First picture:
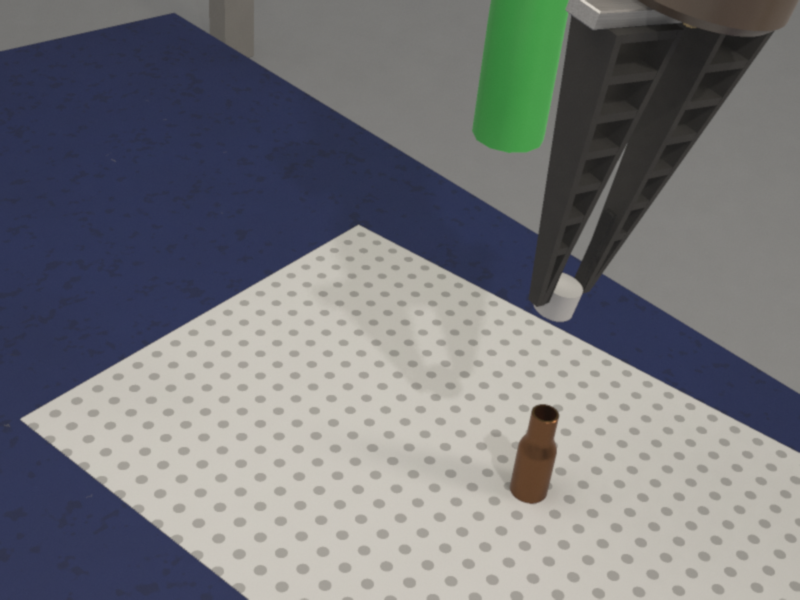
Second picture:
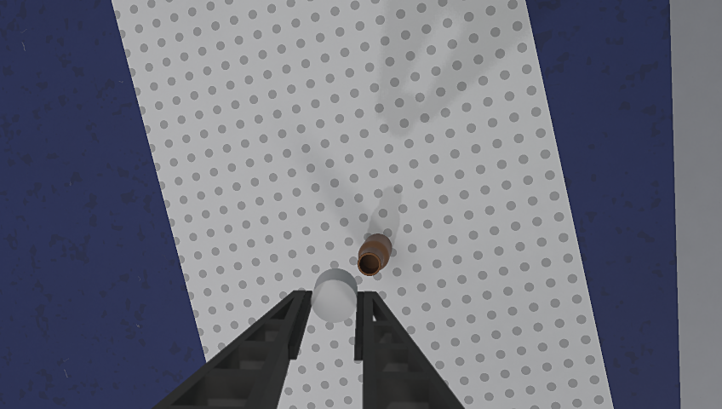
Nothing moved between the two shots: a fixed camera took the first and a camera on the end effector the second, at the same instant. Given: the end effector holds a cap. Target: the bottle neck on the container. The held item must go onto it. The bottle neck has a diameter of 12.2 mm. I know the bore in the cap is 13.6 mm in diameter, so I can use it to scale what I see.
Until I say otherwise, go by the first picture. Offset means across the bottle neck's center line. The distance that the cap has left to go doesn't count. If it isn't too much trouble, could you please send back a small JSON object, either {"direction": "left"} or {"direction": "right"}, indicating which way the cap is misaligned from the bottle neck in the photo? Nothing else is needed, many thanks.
{"direction": "left"}

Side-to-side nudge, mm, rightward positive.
6.2 mm

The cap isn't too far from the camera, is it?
No, it isn't.

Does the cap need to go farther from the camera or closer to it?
Farther from the camera, by 2.9 mm.

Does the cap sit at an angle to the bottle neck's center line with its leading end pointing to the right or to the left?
left

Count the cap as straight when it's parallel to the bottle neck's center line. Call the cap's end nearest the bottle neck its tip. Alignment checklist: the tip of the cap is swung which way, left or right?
left

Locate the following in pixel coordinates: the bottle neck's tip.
(545, 413)

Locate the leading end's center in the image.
(552, 308)

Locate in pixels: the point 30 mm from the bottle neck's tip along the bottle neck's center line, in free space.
(557, 359)

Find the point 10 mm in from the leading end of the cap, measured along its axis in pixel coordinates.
(561, 289)

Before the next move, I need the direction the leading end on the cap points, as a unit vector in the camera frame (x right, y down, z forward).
[-0.25, 0.77, 0.59]

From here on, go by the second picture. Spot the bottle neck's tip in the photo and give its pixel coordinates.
(369, 264)

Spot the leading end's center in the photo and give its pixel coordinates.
(336, 288)

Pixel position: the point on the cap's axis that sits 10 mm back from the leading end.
(334, 299)

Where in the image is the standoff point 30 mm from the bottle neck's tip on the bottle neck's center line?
(361, 279)

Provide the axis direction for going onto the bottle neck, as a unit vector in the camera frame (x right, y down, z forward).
[0.13, -0.08, 0.99]

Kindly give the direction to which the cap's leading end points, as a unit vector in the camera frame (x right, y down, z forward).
[0.01, -0.20, 0.98]

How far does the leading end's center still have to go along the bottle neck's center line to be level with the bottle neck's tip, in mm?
56.8 mm

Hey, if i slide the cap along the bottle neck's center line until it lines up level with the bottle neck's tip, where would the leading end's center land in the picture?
(357, 258)

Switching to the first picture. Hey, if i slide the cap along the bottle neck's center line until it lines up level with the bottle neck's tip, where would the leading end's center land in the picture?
(530, 414)

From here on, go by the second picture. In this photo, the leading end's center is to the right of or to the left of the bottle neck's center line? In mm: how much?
left, 6.1 mm

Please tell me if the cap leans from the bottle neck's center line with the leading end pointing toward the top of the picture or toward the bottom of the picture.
up
